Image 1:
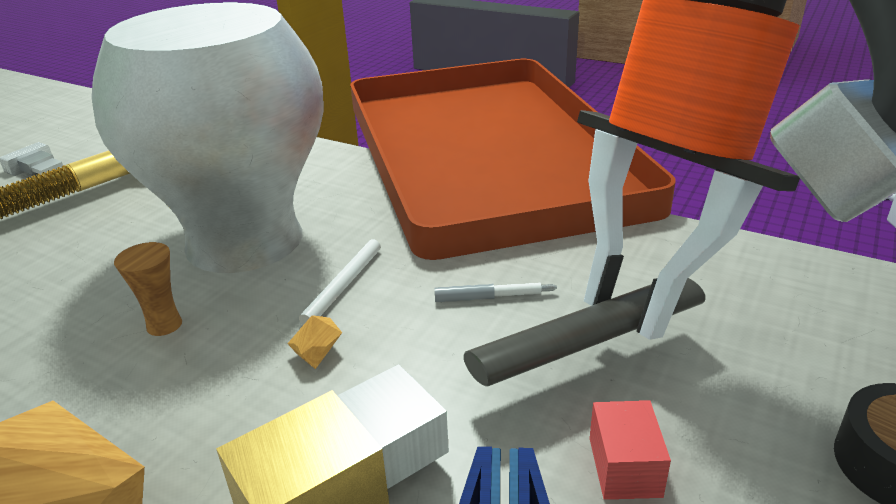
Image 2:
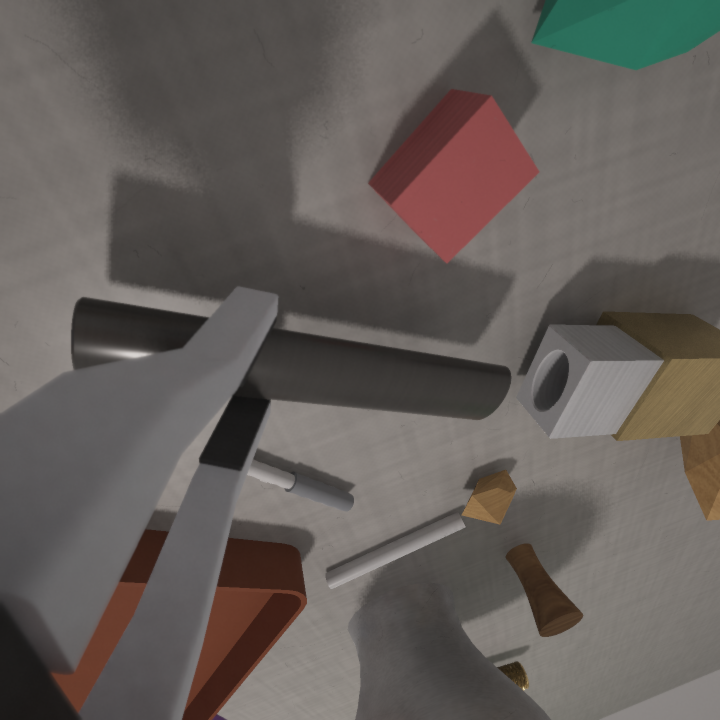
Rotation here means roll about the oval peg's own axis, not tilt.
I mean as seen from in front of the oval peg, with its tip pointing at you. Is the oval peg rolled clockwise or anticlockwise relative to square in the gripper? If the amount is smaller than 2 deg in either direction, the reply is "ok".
Anticlockwise

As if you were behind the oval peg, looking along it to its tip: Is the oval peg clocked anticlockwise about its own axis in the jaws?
No
